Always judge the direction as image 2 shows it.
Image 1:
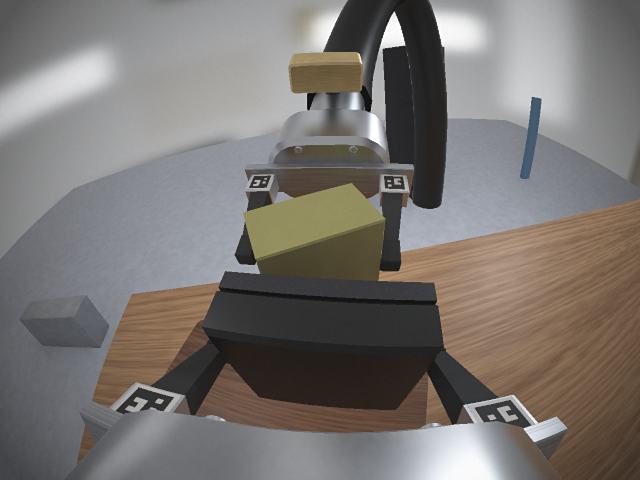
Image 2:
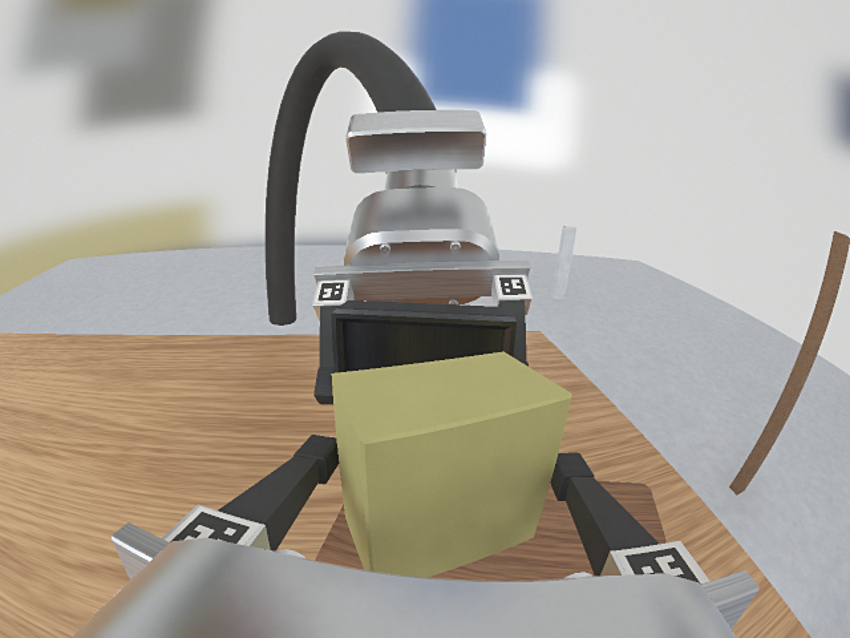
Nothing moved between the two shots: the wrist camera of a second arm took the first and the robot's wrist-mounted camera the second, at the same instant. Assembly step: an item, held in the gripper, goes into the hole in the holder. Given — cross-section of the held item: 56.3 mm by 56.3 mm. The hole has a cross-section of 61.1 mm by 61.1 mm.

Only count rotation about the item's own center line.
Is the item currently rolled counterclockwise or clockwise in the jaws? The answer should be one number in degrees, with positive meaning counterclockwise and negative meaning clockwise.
0
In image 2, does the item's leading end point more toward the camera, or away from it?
away
